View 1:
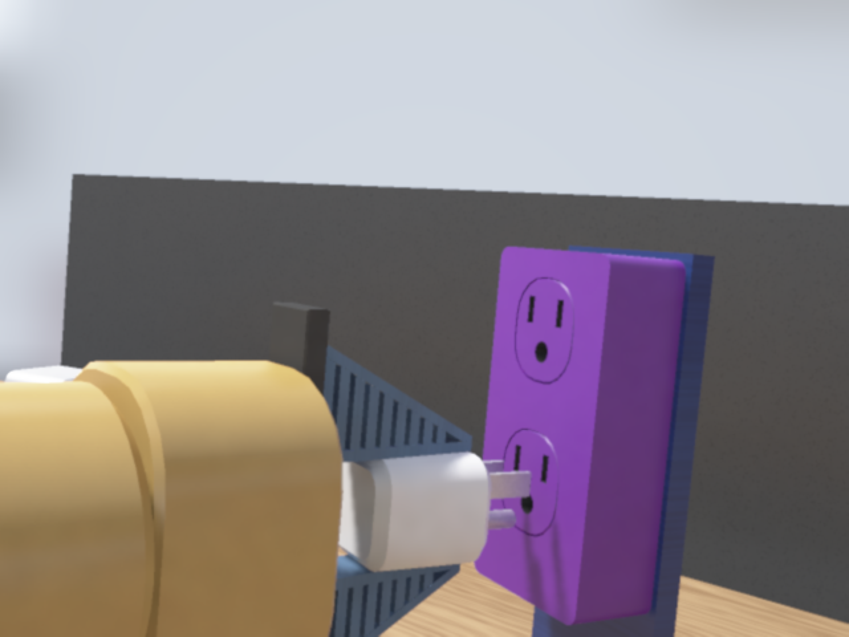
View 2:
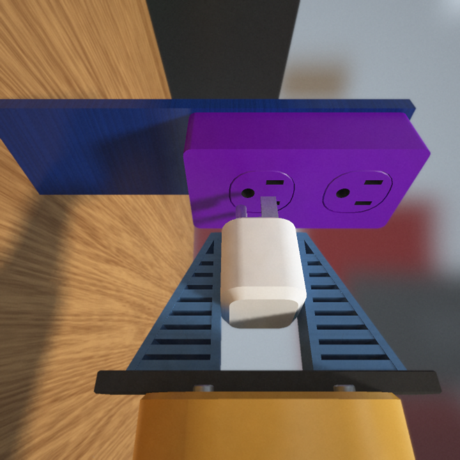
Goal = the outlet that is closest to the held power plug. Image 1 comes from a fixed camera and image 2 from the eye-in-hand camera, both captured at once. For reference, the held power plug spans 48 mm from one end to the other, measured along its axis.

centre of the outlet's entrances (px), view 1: (528, 482)
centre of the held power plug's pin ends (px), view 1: (514, 496)
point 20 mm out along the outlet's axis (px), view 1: (466, 485)
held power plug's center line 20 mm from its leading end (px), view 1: (450, 500)
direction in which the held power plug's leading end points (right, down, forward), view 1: [0.86, 0.04, 0.50]
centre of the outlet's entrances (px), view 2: (261, 193)
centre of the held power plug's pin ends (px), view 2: (254, 207)
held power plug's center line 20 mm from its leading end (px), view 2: (257, 245)
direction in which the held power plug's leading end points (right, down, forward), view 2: [0.00, -0.79, 0.62]
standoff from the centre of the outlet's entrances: 6 mm
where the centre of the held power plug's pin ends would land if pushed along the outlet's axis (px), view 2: (253, 197)
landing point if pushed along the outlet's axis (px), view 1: (533, 495)
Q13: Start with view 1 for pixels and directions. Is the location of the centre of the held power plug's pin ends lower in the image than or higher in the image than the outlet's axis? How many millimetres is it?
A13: 4 mm lower
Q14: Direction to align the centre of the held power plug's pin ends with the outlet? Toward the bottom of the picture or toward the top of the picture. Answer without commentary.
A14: up
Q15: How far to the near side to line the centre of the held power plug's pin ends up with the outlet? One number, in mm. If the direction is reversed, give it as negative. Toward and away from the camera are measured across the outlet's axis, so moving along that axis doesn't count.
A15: -1
